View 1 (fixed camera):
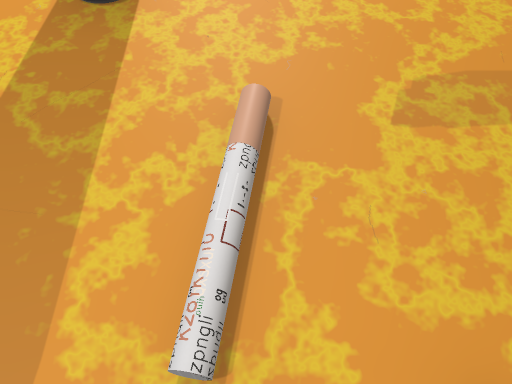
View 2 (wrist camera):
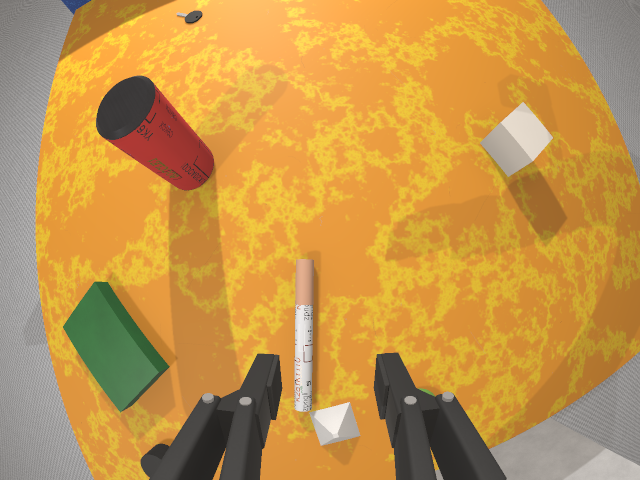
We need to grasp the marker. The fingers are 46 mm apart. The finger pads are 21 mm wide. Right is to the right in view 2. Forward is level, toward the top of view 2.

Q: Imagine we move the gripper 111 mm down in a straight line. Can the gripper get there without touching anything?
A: Yes.
